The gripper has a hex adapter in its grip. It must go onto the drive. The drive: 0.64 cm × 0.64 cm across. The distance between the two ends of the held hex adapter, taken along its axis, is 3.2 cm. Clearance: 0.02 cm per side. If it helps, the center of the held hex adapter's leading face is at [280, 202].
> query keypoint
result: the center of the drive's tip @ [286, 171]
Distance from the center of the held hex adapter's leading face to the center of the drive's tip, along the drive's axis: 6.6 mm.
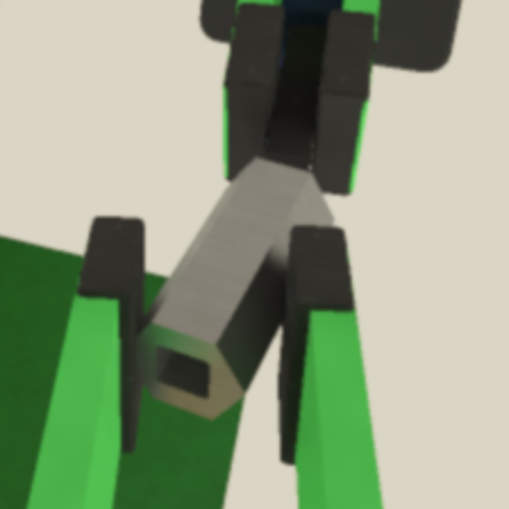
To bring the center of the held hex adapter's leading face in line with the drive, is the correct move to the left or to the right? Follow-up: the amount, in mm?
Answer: Right, 0.1 mm

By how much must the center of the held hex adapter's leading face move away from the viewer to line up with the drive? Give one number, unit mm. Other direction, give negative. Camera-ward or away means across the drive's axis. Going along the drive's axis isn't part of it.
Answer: 0.0

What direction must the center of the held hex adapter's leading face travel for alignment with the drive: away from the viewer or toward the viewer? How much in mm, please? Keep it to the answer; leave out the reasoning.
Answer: 0.0 mm

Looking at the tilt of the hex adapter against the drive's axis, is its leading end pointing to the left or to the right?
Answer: Right

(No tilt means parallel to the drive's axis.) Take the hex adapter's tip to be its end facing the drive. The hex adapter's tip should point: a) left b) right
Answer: a

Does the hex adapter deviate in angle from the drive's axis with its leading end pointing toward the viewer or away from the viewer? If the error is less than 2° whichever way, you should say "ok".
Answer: ok
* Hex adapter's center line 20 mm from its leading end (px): [223, 300]
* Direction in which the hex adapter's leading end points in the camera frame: [0.46, -0.60, 0.66]
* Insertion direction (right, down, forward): [0.23, -0.64, 0.73]
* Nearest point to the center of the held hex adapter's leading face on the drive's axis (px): [281, 202]
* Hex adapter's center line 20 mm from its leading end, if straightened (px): [262, 308]
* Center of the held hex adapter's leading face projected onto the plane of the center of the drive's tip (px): [285, 171]
